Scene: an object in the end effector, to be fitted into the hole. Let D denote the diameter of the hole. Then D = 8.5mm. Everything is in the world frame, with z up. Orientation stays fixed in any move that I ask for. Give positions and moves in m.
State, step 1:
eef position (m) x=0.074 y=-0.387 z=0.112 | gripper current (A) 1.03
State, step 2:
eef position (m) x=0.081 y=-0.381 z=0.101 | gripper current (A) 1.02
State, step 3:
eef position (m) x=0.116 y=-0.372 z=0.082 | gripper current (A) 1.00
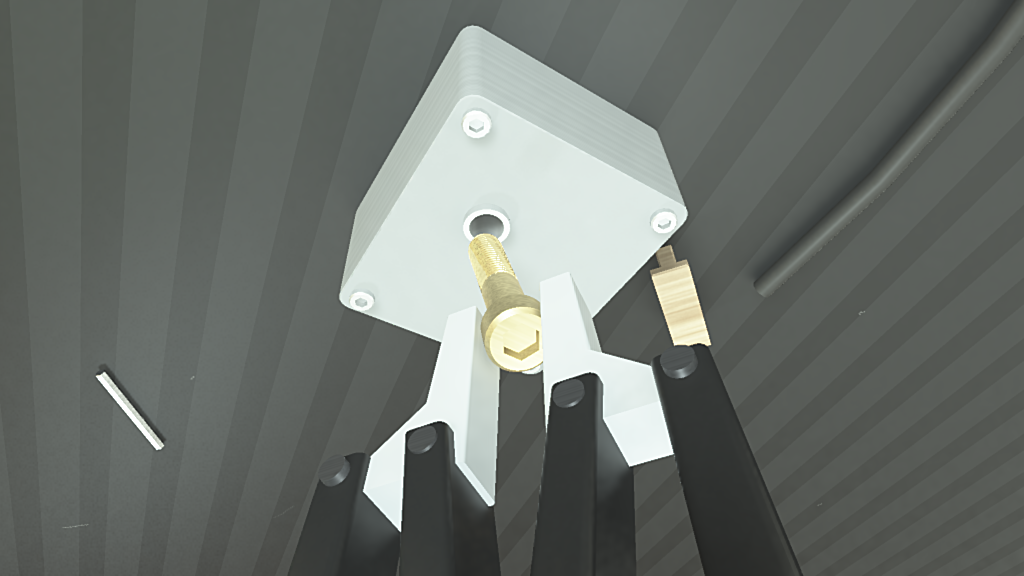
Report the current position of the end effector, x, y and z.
x=0.116 y=-0.372 z=0.082
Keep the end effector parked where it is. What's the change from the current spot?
x=0.000 y=0.000 z=0.000
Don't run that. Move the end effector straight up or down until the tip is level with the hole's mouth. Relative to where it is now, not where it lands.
x=0.000 y=0.000 z=-0.008
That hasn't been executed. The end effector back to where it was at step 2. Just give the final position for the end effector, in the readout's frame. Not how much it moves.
x=0.081 y=-0.381 z=0.101
